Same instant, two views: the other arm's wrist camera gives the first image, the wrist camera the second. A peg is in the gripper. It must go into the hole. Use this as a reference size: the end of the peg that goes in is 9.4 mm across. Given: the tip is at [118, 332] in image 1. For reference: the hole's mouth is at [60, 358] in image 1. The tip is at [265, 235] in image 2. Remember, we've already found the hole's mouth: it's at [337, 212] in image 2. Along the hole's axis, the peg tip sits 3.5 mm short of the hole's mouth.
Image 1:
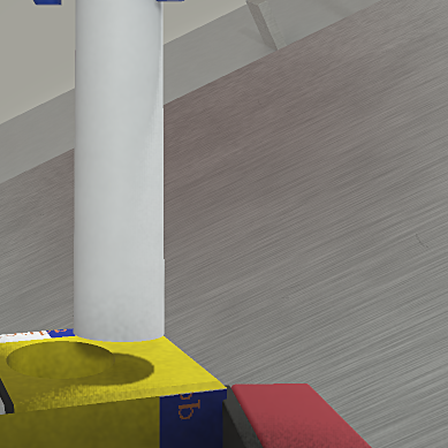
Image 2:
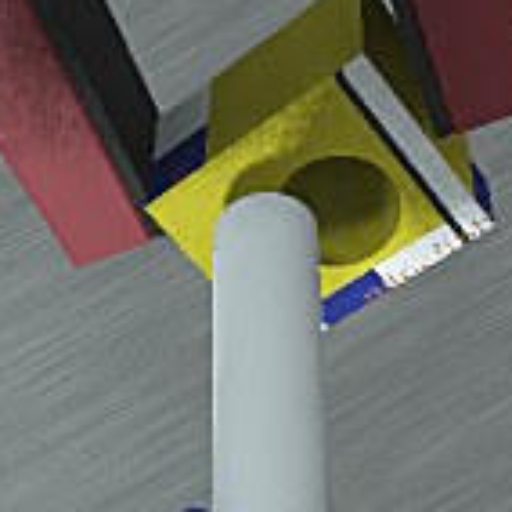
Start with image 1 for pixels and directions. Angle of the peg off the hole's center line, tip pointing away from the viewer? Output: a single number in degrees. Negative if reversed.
-7
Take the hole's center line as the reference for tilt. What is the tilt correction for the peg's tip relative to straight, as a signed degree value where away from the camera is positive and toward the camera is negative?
+7°
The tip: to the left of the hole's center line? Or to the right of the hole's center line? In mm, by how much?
Right, 6.1 mm
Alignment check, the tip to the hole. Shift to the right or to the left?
Left
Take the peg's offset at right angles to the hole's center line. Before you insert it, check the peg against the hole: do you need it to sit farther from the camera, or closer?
Farther
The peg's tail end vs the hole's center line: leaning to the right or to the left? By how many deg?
0 deg
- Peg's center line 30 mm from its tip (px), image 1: [118, 45]
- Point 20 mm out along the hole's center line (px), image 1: [60, 171]
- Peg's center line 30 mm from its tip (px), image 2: [271, 488]
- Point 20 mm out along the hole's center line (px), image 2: [340, 348]
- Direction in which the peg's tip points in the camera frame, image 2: [0.03, -0.81, 0.59]
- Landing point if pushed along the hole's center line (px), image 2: [266, 213]
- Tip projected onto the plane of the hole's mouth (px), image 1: [118, 366]
